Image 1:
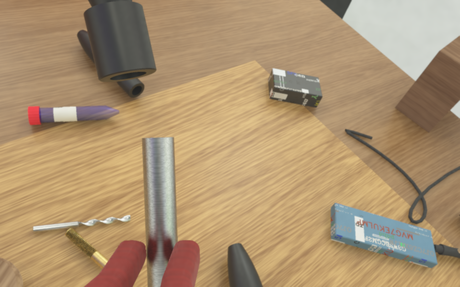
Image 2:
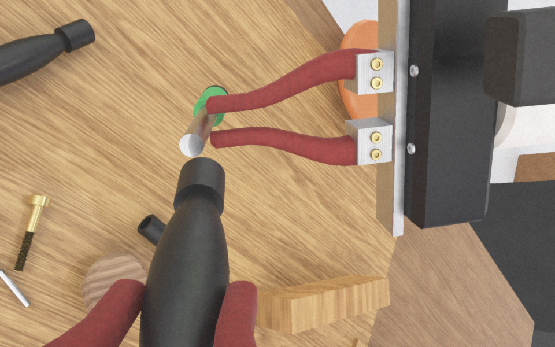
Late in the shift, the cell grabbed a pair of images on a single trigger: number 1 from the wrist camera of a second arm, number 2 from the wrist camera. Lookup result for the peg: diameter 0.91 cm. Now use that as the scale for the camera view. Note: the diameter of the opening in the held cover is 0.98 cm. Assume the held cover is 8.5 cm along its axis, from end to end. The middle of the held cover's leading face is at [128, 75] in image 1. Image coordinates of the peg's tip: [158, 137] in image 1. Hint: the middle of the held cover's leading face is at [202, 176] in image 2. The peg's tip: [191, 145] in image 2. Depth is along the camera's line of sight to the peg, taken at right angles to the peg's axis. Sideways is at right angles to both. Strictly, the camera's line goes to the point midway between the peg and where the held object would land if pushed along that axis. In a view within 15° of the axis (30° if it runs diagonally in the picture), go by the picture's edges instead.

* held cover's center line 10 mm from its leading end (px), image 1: [120, 39]
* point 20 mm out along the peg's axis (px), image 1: [155, 67]
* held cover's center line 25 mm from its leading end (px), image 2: [196, 220]
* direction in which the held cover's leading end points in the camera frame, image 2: [-0.07, -0.51, 0.86]
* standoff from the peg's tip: 17 mm
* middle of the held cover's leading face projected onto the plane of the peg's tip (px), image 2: [208, 160]
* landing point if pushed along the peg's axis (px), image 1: [130, 138]

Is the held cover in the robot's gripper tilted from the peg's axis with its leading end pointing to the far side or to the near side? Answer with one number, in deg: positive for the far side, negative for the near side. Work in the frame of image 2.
-8

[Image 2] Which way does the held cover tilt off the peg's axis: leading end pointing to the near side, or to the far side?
near side

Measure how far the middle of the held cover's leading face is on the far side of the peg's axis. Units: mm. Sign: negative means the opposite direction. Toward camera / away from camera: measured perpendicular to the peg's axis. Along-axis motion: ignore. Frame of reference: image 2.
+3

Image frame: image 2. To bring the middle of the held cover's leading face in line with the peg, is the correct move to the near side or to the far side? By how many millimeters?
near side, 3 mm

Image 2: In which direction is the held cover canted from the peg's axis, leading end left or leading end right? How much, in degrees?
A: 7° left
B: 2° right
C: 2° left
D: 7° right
A

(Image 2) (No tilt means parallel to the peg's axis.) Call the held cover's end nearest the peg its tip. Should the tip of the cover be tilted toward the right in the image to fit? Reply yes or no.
yes
